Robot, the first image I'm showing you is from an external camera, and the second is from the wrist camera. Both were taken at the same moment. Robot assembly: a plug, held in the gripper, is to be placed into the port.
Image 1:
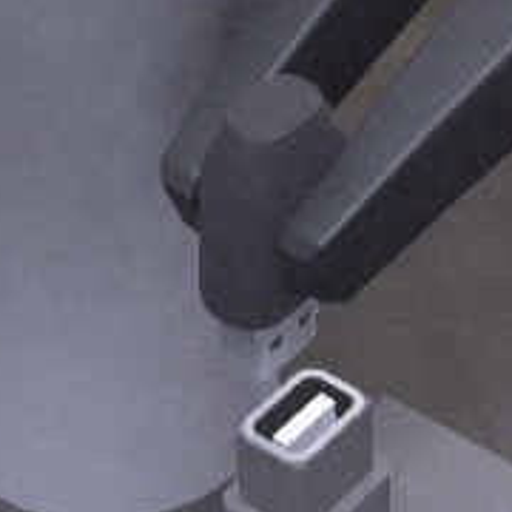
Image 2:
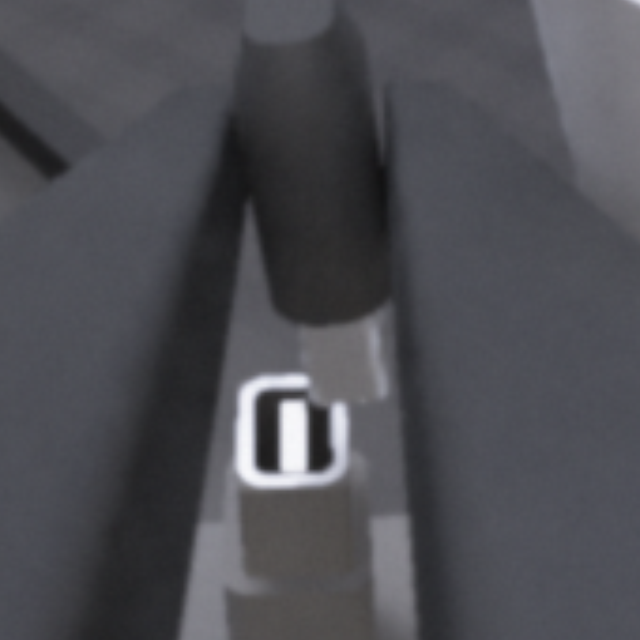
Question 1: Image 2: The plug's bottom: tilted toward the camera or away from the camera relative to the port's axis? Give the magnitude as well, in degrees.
toward, 1 degree
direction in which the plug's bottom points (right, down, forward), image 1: [-0.04, 0.62, 0.78]
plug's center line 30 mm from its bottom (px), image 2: (300, 81)
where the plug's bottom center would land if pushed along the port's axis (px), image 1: (268, 394)
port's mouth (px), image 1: (303, 414)
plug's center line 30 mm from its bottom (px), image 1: (272, 156)
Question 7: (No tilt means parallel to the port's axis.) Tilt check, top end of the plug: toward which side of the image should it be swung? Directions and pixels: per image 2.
Right
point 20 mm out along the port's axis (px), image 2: (284, 261)
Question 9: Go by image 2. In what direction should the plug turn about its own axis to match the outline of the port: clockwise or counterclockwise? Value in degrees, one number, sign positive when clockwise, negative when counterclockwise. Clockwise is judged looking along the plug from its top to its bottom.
-1
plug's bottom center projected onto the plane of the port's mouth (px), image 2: (350, 426)
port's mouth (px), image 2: (292, 429)
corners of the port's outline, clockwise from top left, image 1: (247, 428), (310, 372), (359, 400), (297, 457)
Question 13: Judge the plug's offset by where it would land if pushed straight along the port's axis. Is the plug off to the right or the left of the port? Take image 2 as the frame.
It's off to the right.
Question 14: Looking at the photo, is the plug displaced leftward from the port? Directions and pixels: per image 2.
No
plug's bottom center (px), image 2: (348, 362)
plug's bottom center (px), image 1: (265, 346)
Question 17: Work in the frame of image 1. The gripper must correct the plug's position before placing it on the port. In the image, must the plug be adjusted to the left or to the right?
To the right
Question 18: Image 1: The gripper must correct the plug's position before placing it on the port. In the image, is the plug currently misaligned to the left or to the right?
To the left
